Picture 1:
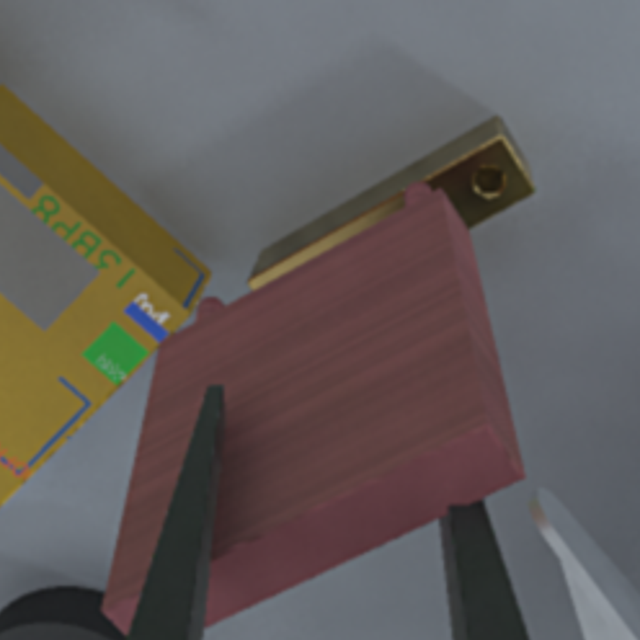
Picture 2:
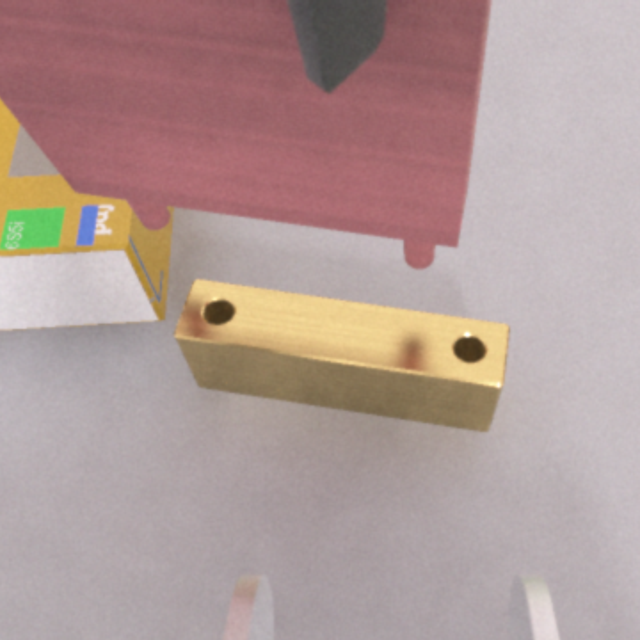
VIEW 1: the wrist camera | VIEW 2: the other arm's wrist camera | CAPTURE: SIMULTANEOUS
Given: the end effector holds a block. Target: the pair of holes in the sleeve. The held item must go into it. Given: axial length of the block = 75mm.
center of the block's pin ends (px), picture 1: [311, 250]
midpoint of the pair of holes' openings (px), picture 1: [387, 238]
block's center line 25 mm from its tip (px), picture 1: [310, 326]
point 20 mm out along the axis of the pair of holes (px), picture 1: [381, 275]
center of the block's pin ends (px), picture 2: [286, 238]
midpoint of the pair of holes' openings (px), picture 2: [342, 329]
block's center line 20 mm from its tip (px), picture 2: [259, 159]
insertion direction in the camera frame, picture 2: [-0.01, 0.46, 0.89]
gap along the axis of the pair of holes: 11.8 mm
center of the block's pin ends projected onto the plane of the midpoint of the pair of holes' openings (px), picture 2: [294, 284]
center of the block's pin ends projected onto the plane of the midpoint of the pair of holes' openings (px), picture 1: [318, 230]
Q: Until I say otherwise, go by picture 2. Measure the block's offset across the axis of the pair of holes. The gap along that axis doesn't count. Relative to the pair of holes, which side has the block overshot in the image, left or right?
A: Left
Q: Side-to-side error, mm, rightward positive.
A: -7.3 mm
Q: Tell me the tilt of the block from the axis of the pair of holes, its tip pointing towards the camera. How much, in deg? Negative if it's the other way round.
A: -11
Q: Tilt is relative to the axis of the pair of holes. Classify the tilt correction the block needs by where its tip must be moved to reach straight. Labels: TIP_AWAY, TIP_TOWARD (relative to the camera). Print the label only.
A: TIP_TOWARD
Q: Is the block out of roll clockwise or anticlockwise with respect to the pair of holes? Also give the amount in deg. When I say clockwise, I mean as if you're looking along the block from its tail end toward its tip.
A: clockwise, 1°
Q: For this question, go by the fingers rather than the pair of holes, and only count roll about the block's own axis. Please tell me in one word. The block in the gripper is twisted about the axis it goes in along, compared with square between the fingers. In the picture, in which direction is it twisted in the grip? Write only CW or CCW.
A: CCW
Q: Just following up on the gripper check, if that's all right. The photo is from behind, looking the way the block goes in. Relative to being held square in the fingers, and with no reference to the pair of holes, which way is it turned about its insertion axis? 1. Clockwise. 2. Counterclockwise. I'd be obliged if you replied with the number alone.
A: 2
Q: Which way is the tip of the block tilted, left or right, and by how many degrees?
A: Right, 4 degrees
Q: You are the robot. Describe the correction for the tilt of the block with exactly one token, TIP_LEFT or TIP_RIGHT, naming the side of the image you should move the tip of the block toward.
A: TIP_LEFT
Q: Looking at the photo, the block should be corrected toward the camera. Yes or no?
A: Yes
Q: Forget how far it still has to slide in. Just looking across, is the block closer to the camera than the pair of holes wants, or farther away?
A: farther away
